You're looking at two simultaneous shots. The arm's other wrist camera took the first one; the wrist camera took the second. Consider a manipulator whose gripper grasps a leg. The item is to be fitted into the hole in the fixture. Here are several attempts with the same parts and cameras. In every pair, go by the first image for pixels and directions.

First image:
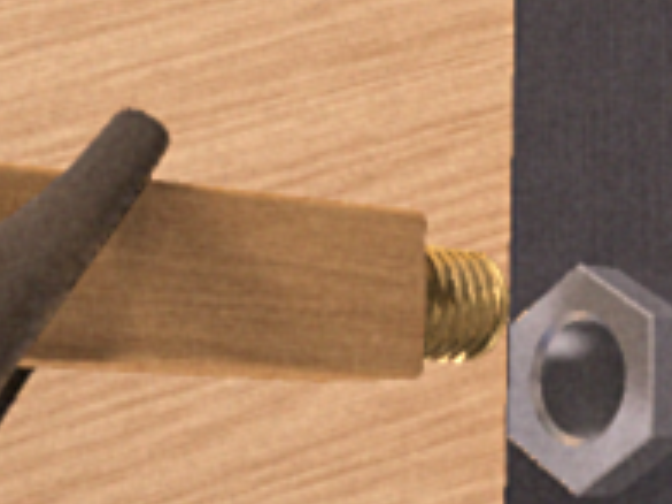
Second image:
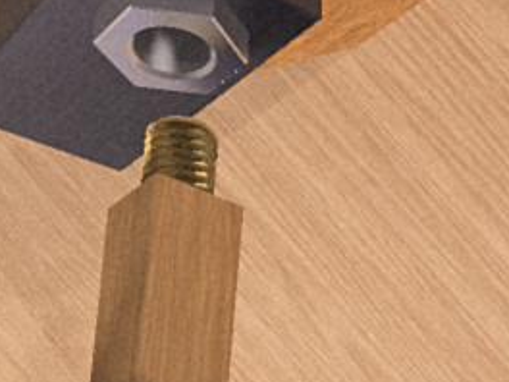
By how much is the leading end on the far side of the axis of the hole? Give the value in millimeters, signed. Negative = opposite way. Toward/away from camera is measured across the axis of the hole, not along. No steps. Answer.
10.3

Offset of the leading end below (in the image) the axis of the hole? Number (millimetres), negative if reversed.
-8.8

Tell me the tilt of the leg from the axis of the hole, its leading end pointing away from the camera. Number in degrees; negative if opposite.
2.5

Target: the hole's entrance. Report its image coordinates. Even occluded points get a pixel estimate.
(576, 378)

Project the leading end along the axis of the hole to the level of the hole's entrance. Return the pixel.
(530, 312)

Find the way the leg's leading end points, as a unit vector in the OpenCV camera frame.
[0.65, 0.16, 0.74]

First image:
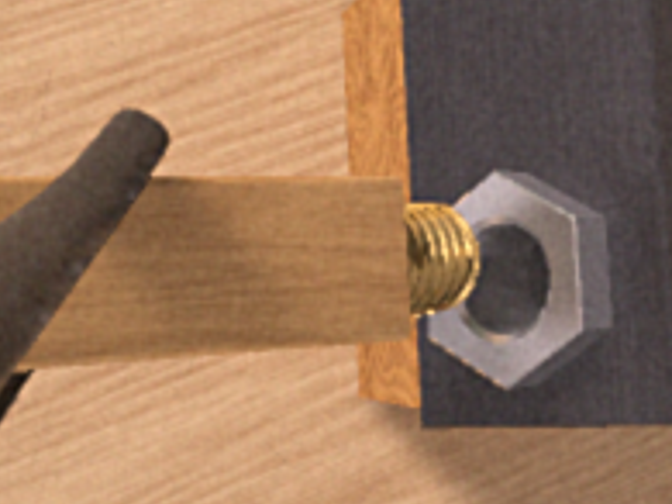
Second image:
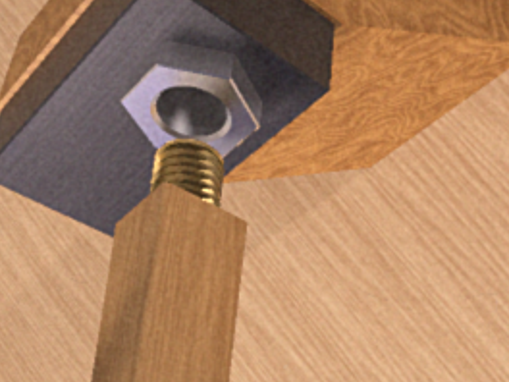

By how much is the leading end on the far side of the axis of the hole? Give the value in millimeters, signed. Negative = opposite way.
3.8

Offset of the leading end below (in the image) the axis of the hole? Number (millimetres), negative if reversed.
-3.3

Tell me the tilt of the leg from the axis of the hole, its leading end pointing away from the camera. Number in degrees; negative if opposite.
-1.7

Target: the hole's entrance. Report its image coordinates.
(499, 279)

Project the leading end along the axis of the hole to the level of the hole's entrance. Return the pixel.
(478, 257)

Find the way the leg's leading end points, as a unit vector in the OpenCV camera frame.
[0.57, 0.06, 0.82]

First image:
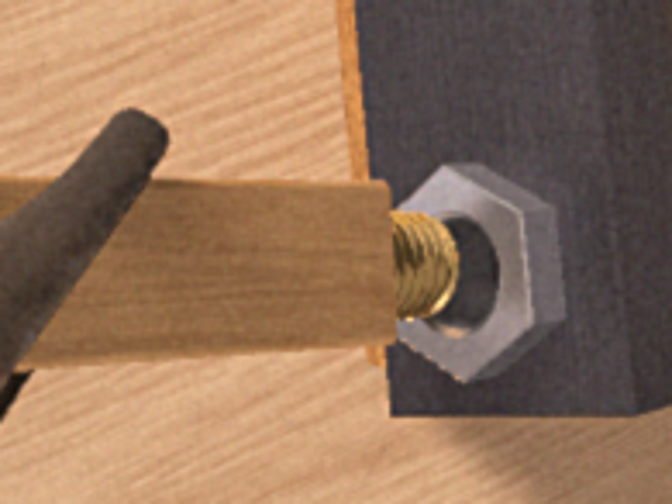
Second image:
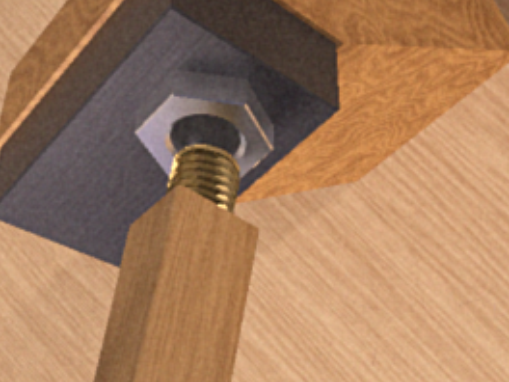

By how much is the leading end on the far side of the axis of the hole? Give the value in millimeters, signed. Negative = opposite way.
2.1

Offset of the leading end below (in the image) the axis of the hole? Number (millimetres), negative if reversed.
-1.9

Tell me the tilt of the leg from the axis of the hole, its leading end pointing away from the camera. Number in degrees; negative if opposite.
5.3

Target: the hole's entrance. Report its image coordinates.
(451, 273)

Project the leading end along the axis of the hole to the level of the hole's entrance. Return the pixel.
(439, 262)

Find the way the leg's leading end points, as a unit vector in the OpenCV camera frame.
[0.52, 0.08, 0.85]
